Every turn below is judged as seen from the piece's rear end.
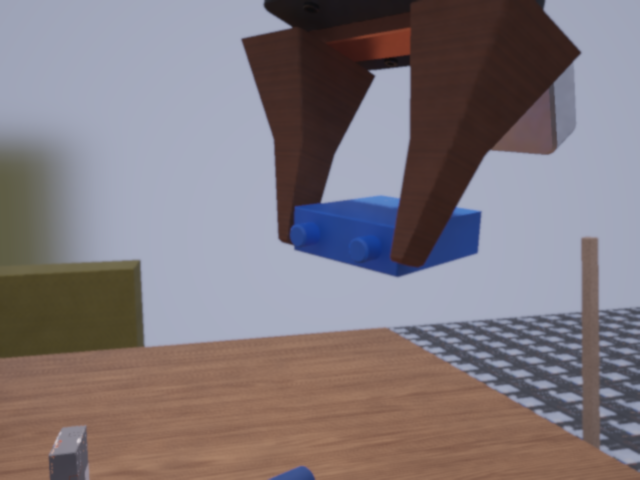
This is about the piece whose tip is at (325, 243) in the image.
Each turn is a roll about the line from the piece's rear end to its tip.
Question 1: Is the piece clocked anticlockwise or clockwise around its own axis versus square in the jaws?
Anticlockwise
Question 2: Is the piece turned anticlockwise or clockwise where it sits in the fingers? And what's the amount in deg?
Anticlockwise, 4.1°
